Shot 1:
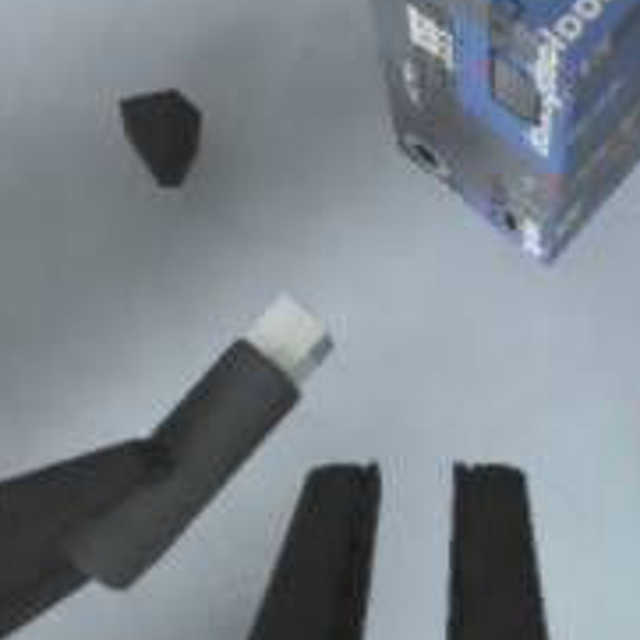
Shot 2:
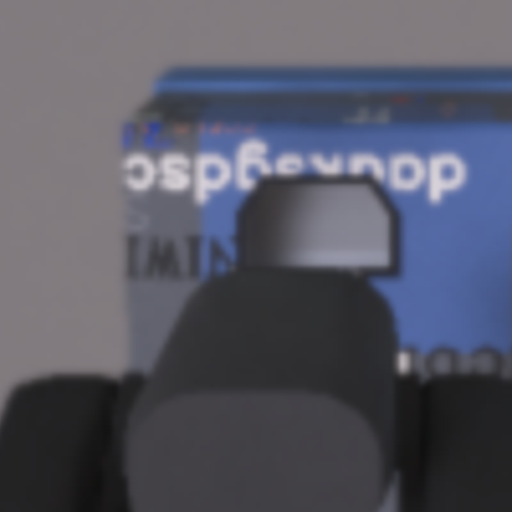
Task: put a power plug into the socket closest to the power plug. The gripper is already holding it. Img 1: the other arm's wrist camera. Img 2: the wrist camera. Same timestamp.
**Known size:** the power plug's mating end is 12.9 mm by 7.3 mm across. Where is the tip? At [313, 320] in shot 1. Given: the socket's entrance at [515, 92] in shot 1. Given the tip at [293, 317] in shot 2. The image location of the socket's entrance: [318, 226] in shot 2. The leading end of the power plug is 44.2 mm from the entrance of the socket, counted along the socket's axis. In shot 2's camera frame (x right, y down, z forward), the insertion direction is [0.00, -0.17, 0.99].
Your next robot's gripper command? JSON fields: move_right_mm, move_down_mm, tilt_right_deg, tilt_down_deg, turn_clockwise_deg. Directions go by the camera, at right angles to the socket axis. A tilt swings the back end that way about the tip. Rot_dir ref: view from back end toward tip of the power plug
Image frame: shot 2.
{"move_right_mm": 0.1, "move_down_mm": 0.1, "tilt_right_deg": 0, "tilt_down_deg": 0, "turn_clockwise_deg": 0}
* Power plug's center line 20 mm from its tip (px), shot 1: [215, 430]
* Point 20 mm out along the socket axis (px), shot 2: [308, 262]
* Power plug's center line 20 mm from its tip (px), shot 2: [278, 377]
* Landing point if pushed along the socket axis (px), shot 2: [317, 224]
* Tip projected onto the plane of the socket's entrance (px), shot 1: [516, 92]
